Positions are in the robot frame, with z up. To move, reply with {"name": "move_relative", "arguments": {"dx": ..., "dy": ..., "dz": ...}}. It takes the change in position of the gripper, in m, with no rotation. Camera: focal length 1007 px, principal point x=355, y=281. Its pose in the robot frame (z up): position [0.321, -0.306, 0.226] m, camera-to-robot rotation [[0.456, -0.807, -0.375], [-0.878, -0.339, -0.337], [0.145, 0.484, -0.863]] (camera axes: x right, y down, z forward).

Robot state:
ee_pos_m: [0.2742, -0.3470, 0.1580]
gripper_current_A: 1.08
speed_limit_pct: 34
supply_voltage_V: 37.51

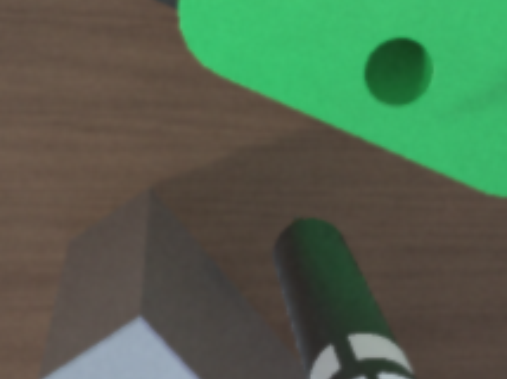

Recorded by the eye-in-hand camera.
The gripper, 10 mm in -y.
{"name": "move_relative", "arguments": {"dx": 0.0000, "dy": -0.0100, "dz": 0.0000}}
